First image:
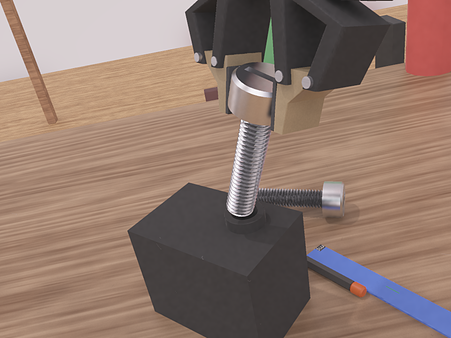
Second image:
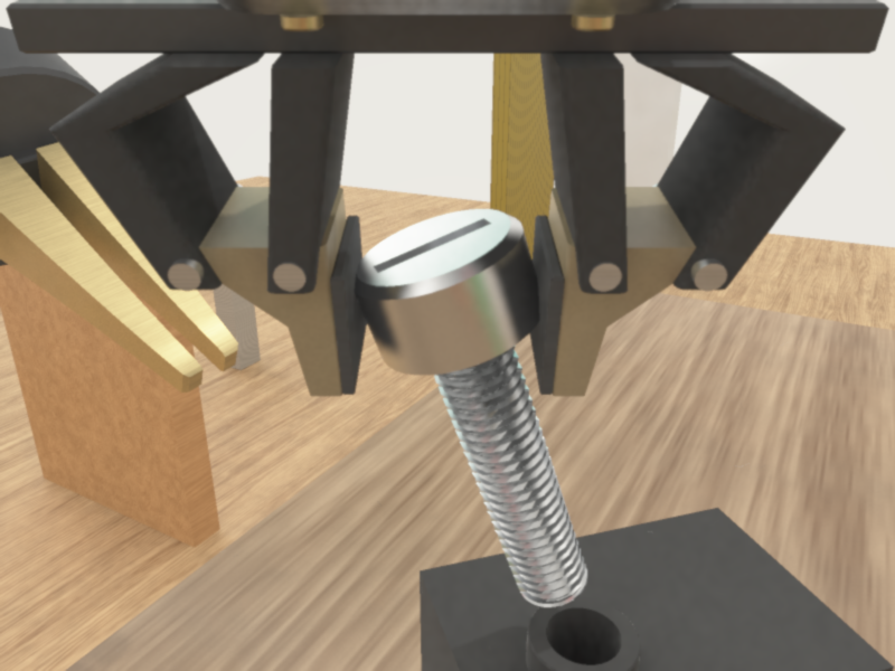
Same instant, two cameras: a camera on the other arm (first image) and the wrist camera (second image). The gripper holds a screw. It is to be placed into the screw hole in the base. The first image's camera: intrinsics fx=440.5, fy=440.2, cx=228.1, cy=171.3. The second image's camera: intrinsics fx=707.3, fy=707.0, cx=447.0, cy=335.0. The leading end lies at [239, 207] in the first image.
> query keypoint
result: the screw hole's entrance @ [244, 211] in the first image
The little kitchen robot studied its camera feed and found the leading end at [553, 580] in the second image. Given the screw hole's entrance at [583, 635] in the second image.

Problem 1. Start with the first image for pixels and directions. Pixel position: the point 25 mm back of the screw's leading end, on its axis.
[246, 174]
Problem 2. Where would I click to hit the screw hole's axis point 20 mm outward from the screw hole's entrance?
[239, 183]
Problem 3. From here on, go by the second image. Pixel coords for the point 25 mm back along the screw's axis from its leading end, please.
[523, 498]
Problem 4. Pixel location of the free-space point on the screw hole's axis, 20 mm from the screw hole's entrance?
[590, 561]
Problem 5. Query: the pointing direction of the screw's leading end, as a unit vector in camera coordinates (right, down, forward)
[0.31, 0.83, 0.46]
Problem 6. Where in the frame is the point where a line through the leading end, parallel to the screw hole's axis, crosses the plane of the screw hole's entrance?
[551, 612]
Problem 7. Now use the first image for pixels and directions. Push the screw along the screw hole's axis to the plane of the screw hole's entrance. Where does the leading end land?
[242, 220]
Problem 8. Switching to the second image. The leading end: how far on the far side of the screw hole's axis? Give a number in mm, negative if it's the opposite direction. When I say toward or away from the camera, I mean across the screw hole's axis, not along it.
5
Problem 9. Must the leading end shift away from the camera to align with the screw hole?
no
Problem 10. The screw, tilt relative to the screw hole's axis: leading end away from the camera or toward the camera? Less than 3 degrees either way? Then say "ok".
away
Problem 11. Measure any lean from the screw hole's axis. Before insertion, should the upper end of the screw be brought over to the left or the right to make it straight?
right
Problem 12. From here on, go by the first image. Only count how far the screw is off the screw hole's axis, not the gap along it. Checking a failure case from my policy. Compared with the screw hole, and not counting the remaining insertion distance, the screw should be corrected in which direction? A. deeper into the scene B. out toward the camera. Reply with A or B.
A
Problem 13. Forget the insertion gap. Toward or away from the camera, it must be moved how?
Away from the camera
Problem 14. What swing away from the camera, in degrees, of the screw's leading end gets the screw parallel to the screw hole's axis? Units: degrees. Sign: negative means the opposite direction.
-12
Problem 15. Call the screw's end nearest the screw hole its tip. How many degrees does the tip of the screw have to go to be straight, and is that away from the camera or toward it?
12°, toward the camera
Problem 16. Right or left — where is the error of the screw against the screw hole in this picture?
Left
